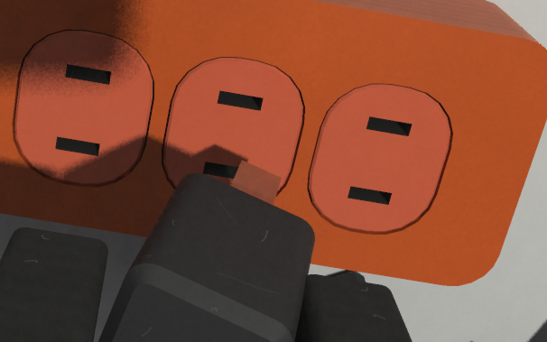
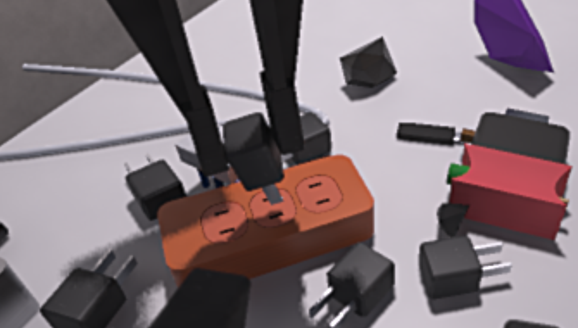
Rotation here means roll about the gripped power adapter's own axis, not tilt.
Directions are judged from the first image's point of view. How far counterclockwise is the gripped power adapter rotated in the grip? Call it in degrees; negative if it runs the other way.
-10.5
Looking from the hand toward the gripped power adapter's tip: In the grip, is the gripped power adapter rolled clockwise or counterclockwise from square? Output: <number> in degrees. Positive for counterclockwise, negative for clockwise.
-10.5
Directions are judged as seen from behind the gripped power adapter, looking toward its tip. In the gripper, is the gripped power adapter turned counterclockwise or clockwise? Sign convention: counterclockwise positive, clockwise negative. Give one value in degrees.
-10.5
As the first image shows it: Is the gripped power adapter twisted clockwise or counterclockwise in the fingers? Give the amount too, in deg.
10.5° clockwise
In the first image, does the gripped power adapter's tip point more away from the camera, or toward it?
away
